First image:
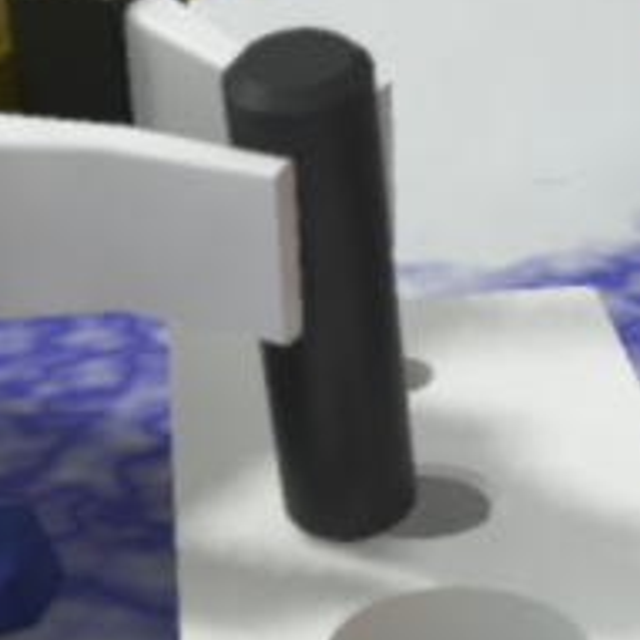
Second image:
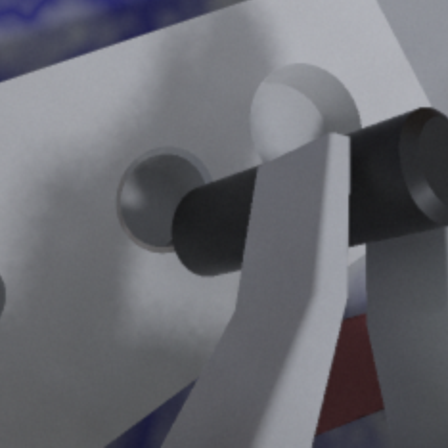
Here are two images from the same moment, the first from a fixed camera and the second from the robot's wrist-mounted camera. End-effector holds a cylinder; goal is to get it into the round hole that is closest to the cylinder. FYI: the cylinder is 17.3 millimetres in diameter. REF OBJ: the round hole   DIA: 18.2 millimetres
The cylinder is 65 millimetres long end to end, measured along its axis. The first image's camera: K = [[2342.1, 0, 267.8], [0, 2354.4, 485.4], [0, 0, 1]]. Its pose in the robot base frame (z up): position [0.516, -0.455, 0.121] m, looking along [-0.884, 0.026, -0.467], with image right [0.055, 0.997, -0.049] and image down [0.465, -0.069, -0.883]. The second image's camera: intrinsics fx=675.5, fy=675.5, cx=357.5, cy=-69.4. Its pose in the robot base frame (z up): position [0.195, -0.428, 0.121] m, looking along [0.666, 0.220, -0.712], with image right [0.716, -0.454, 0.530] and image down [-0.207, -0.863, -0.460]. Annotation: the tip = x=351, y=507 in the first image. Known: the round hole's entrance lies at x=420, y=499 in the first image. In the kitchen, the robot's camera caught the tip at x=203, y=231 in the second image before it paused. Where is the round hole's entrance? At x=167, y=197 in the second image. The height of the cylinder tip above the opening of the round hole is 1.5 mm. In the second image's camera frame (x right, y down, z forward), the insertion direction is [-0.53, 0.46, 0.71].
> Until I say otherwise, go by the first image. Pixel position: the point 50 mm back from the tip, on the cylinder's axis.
x=310, y=174
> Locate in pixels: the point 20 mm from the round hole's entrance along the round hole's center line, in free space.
x=417, y=359
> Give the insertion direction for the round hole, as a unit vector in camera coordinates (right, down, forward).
[0.05, 0.88, 0.47]
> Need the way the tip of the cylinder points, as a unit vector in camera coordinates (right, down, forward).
[0.12, 0.77, 0.63]
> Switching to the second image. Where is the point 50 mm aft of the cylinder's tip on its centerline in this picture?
x=376, y=181
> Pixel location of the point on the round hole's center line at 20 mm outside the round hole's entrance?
x=203, y=178
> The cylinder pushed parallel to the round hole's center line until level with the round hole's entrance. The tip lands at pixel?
x=200, y=232
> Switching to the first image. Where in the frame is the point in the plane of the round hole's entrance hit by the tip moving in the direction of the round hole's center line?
x=352, y=518
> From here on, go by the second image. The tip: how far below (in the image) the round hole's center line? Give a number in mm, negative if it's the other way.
9.0
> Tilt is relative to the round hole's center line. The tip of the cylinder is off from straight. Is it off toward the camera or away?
toward
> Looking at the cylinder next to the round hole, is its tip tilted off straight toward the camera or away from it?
Its tip is tilted off toward the camera.
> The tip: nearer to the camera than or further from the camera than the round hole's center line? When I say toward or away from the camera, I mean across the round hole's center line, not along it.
further
